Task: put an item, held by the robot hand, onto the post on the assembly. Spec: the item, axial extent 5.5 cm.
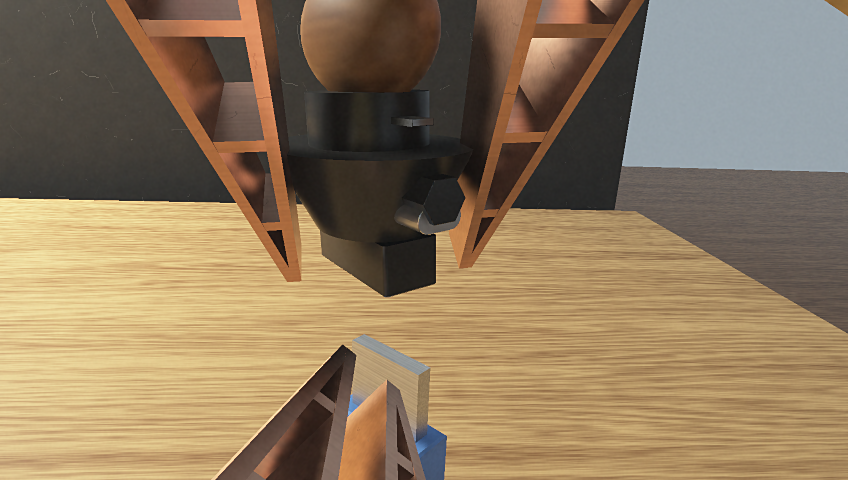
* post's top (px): (389, 353)
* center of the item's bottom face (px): (374, 268)
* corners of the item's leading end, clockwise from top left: (320, 255), (366, 245), (437, 284), (385, 299)
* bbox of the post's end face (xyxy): [352, 334, 430, 375]
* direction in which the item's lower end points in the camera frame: [0.01, 0.95, 0.31]
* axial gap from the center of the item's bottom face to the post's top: 21.8 mm
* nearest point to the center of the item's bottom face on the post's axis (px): (391, 262)
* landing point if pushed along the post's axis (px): (373, 361)
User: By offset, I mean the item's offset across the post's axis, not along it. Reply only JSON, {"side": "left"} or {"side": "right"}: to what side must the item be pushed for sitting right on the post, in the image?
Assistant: {"side": "right"}
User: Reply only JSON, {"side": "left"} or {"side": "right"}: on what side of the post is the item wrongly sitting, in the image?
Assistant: {"side": "left"}
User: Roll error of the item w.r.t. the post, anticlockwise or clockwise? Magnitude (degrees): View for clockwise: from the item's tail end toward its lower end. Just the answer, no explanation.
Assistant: 15.0° clockwise
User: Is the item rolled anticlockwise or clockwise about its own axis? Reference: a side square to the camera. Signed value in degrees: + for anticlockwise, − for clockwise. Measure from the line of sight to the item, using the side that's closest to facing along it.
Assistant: 28.3
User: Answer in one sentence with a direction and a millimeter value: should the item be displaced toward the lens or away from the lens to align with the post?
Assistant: It should be displaced 3.4 mm away from the lens.
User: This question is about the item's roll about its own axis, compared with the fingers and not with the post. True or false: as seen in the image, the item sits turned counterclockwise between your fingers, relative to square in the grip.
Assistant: True
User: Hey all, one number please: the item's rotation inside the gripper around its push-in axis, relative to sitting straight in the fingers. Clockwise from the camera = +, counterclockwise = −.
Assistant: -23.7°
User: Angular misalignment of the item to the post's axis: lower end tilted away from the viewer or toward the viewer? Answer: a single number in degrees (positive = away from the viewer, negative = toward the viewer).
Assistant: -0.9
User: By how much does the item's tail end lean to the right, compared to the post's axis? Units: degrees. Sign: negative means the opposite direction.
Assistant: -2.7
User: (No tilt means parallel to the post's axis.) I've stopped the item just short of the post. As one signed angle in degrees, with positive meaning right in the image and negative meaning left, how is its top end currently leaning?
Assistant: -2.7°
